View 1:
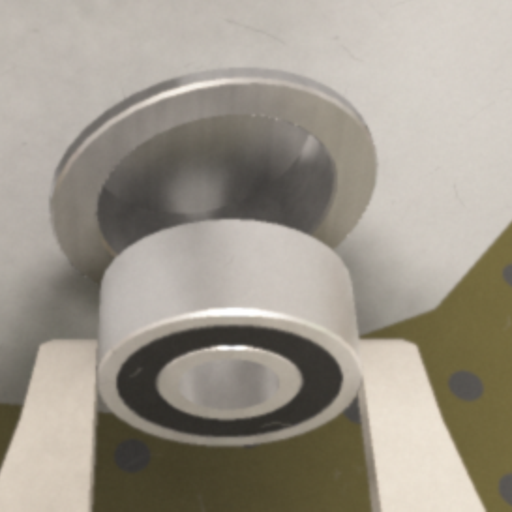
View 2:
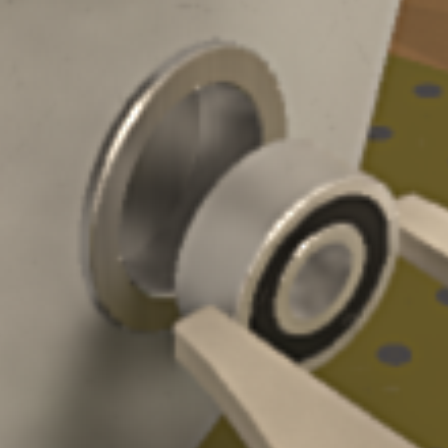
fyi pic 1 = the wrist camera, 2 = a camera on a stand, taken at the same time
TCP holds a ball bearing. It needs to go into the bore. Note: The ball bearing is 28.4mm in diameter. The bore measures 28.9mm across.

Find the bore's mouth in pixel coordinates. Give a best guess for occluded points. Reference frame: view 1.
(217,203)
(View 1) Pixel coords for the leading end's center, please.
(225,295)
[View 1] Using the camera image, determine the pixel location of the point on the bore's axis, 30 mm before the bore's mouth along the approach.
(274,427)
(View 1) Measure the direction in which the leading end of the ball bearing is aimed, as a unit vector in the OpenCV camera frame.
[0.00, -0.71, 0.70]
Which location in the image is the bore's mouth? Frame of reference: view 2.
(194,190)
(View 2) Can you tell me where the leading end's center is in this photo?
(260,238)
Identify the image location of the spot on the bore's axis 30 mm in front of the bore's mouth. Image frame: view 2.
(382,271)
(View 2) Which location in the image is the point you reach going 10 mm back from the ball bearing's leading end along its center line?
(314,276)
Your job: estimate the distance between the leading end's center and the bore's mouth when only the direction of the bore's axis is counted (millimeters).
11.9 mm
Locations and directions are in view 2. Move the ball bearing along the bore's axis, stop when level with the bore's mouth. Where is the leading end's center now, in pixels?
(189,207)
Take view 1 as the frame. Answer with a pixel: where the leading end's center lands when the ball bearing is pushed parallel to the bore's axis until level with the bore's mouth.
(206,215)
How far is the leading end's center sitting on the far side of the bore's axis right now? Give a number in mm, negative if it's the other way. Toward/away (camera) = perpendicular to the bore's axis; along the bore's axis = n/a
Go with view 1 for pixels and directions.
1.7
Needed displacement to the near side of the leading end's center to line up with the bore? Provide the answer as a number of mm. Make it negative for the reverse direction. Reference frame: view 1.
1.7
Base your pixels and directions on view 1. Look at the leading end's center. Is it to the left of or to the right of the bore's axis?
Left
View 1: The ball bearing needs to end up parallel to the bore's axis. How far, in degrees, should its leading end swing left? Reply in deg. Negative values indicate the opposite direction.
10
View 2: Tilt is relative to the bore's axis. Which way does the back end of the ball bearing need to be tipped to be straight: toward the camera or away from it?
The back end needs to be tipped away from the camera.
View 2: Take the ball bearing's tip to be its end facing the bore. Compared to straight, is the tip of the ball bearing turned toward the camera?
No
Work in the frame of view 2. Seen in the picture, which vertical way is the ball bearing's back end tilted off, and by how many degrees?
Down, 9°
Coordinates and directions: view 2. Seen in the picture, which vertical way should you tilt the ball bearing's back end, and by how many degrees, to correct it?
Up, 9°
